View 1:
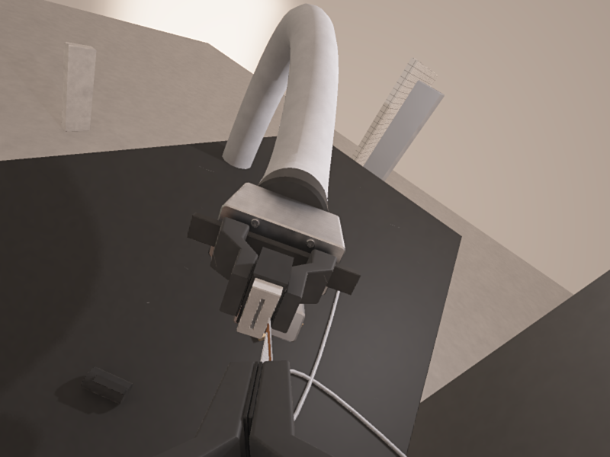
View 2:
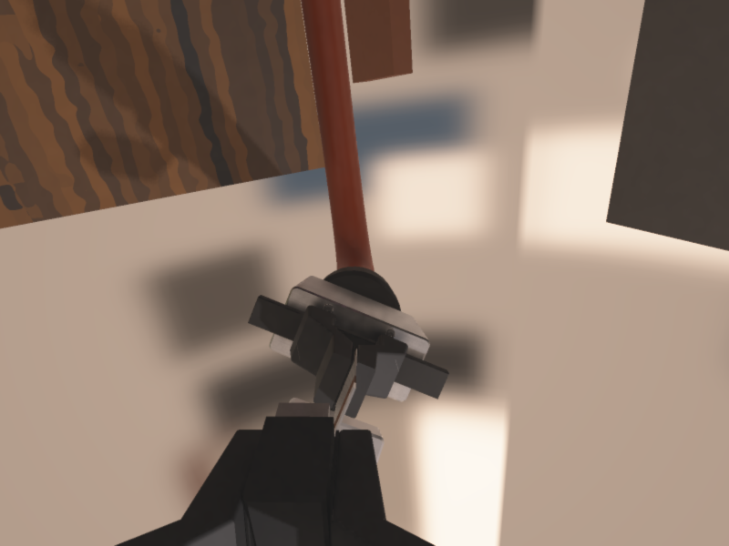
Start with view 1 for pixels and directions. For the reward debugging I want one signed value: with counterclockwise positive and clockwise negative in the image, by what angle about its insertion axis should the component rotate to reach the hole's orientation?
-22.3°

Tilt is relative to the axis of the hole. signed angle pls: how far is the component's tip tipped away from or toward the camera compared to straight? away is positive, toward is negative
+21.9°

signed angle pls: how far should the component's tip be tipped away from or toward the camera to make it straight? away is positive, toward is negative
-21.9°

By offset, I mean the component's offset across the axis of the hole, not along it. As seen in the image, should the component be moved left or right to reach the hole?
Left

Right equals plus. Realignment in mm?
-8.0 mm

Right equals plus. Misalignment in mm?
8.0 mm

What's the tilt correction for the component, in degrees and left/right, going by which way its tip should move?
1.6° right

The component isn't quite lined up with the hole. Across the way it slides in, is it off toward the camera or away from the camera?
toward

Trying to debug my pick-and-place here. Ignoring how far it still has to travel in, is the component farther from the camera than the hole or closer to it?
Closer
